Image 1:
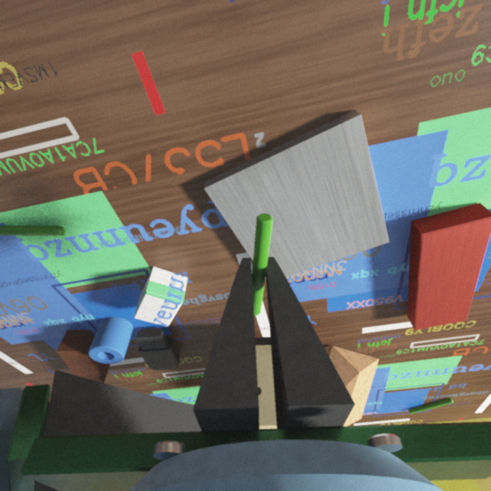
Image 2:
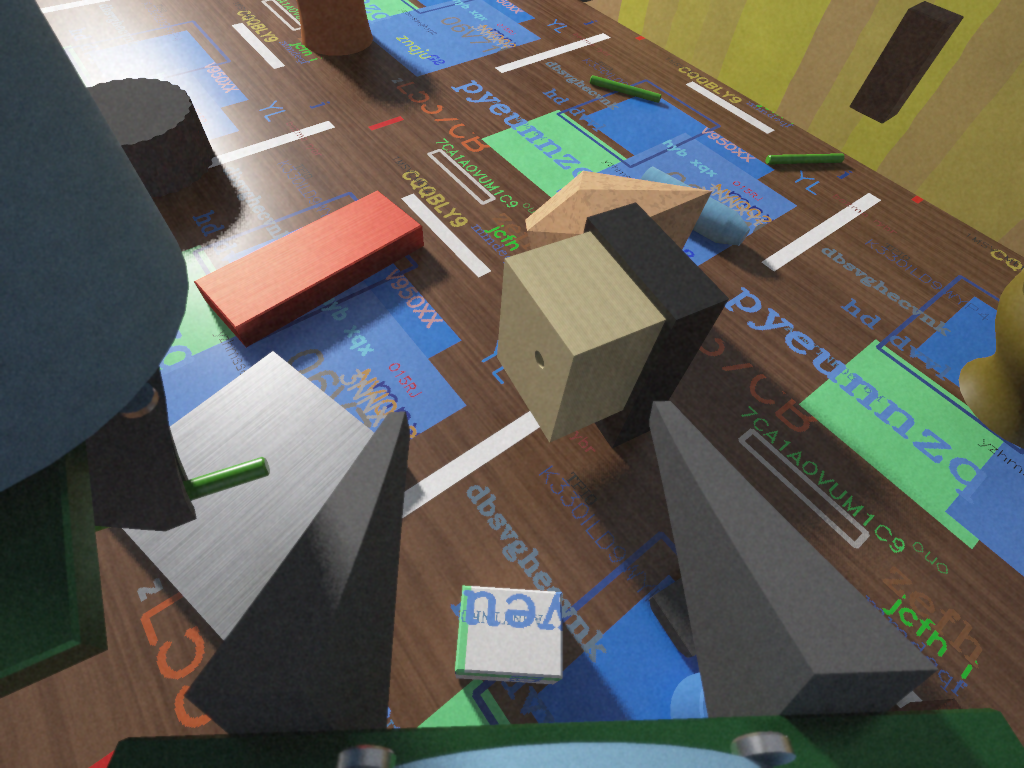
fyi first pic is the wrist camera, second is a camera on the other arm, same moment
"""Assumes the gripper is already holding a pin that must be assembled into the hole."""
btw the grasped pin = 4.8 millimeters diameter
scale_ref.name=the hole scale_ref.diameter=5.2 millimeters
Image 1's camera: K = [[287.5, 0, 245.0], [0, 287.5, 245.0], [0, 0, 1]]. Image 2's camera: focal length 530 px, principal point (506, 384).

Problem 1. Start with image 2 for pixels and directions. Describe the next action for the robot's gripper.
Tilt the pin's rear end 4° down in the image and 3° closer to the camera, pivoting on its leading end. Then slide it straight in.
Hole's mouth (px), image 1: (256, 391)
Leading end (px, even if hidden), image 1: (254, 311)
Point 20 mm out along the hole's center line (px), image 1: (256, 374)
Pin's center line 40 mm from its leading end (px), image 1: (263, 229)
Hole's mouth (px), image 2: (539, 359)
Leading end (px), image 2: (267, 465)
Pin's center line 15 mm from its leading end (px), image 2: (198, 487)
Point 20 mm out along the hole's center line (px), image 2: (473, 385)
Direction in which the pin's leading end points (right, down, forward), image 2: [0.92, -0.29, 0.26]
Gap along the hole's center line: 73.4 mm
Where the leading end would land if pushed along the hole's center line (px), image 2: (539, 359)
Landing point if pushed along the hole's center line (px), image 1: (256, 391)
